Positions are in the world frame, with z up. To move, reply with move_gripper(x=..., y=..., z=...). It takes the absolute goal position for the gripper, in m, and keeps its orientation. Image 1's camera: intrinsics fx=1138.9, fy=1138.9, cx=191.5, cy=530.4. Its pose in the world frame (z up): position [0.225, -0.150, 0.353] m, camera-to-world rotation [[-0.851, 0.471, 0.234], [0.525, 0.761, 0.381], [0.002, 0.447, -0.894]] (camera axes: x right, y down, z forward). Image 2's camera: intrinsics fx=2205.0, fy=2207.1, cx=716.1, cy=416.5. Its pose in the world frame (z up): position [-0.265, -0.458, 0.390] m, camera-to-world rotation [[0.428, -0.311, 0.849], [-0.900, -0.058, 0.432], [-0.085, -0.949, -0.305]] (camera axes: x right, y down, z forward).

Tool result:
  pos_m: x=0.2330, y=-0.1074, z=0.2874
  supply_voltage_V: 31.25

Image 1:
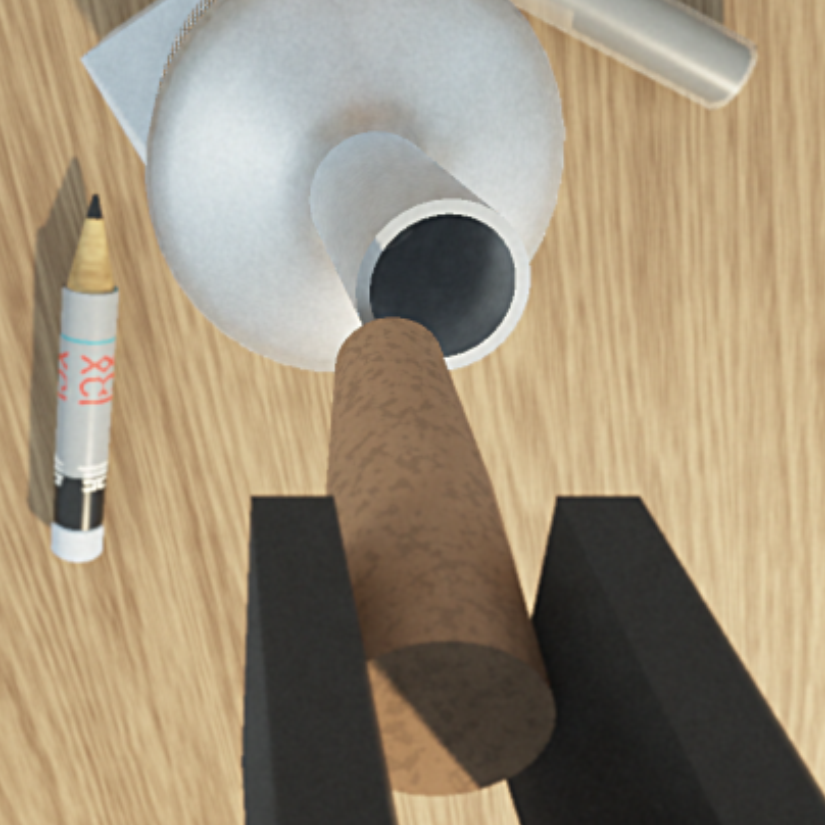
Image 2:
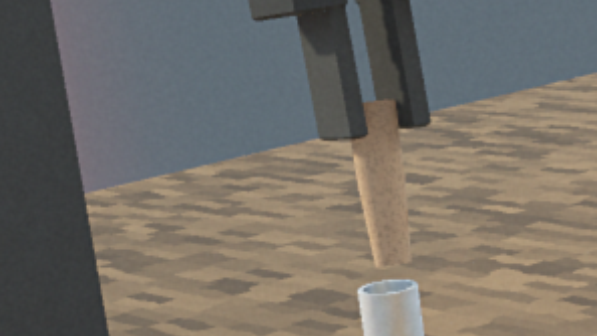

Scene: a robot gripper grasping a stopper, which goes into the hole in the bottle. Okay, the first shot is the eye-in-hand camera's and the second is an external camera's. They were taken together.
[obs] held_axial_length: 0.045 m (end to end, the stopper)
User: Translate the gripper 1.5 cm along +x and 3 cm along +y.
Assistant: move_gripper(x=0.2480, y=-0.0774, z=0.2874)
